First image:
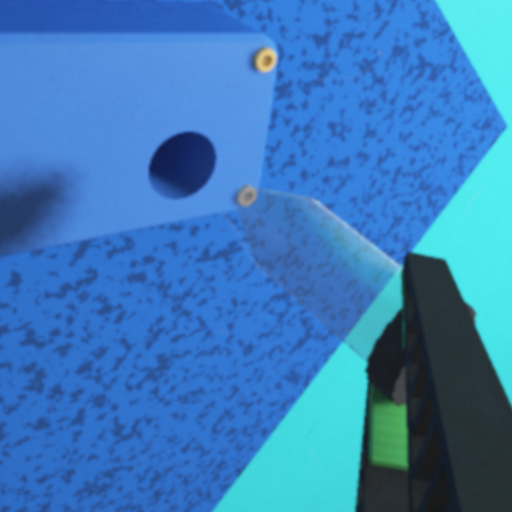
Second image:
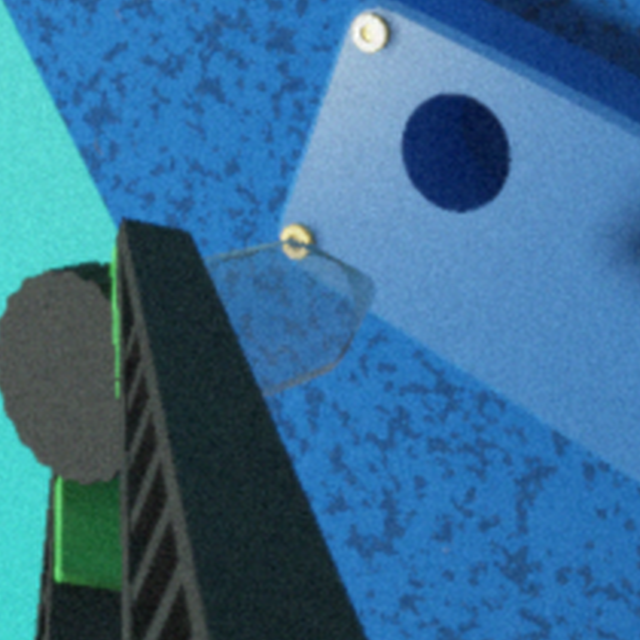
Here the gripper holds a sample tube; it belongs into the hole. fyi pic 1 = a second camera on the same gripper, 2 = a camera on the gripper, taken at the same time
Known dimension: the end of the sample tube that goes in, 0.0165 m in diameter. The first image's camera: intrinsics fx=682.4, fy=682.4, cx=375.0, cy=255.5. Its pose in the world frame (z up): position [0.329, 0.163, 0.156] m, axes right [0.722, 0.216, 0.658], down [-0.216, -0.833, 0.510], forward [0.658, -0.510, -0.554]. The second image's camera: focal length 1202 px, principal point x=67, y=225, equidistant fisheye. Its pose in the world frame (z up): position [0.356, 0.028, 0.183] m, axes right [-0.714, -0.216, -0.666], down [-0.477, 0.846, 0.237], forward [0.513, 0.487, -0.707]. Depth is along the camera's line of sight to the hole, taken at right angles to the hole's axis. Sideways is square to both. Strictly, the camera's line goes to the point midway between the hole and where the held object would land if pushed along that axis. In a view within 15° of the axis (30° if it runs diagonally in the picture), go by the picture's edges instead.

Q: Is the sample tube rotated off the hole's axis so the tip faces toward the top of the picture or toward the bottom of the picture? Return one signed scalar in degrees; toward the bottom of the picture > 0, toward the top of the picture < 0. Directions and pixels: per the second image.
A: 7
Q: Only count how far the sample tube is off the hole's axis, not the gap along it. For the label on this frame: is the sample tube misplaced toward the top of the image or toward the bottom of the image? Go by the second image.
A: Bottom
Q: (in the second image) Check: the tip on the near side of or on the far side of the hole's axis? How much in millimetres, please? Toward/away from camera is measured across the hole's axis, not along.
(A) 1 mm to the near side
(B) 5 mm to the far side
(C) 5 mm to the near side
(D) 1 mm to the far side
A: B
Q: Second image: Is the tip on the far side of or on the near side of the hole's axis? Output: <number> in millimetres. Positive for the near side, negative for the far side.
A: -5
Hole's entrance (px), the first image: x=183, y=166
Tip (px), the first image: x=241, y=194
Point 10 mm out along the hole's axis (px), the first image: x=205, y=185
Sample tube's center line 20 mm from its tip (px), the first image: x=307, y=250
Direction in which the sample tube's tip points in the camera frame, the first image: [-0.70, -0.55, 0.45]
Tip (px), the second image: x=361, y=288
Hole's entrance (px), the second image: x=455, y=153
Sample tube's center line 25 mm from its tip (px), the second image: x=242, y=325
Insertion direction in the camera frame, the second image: [0.67, -0.24, 0.71]
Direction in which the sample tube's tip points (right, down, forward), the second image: [0.71, -0.12, 0.69]
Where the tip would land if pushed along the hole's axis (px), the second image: x=462, y=228
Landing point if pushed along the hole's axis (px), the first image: x=164, y=129
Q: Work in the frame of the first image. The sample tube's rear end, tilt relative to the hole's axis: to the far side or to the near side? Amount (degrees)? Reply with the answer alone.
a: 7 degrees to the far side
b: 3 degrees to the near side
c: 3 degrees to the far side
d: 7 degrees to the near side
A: a
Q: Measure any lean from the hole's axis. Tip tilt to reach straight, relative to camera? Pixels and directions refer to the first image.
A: 7° away from the camera.
